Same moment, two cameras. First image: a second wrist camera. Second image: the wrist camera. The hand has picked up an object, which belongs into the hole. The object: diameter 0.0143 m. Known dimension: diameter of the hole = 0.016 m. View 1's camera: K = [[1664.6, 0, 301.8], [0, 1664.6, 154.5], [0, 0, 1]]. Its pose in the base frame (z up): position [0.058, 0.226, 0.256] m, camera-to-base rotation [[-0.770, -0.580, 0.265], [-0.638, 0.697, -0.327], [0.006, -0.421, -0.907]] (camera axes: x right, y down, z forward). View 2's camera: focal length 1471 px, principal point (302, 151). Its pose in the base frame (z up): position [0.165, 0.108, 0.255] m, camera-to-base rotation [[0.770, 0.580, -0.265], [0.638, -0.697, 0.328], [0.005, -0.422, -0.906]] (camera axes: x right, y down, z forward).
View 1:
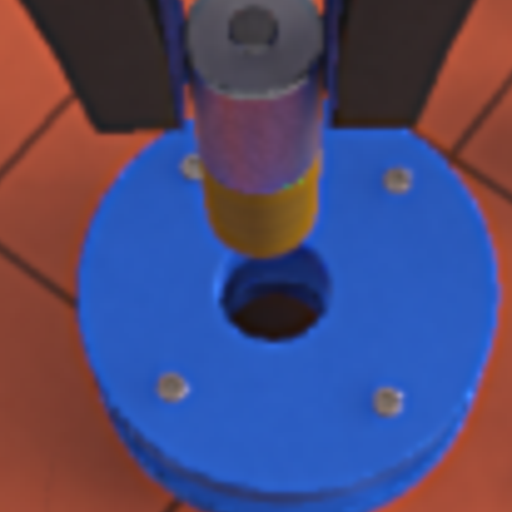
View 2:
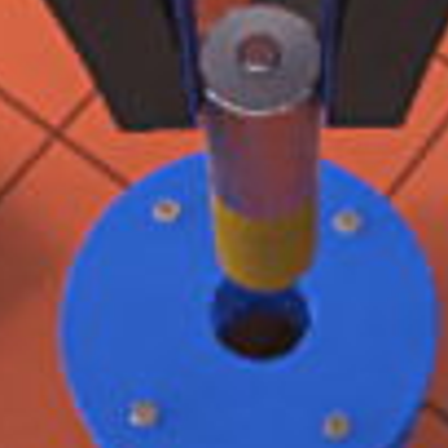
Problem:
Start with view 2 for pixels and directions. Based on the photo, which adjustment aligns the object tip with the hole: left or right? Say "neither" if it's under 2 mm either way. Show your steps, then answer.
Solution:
Leading end at (266, 245), hole at (262, 311)
Gap along the axis ≈ 29.4 mm
Pushed straight in, it lands at (269, 313)
Its miss has a component of 7.6 px right
Scale that way ≈ 6.27 px/mm
Offset = 7.6 / 6.27 = 1.2 mm
So: neither
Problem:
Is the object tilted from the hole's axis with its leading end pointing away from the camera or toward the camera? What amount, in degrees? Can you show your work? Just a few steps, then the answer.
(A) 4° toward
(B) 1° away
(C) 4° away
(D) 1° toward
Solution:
If it were straight, the object would be seen about 21° from end-on
It's seen about 25° from end-on
Its back end leans 25 - 21 = 4° away from the camera, so its leading end points toward the camera
So: A
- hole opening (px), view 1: (273, 287)
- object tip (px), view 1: (261, 205)
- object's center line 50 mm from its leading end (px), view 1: (253, 32)
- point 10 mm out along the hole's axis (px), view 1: (272, 262)
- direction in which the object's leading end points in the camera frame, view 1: [-0.01, 0.37, 0.93]
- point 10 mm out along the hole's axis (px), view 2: (260, 290)
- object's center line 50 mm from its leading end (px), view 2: (259, 56)
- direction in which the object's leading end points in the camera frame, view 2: [0.00, 0.47, 0.88]
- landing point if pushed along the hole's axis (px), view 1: (265, 286)
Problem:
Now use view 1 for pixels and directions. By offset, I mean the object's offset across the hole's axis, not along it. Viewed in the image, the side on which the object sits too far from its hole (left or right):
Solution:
Left
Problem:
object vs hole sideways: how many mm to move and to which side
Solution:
1.2 mm, right
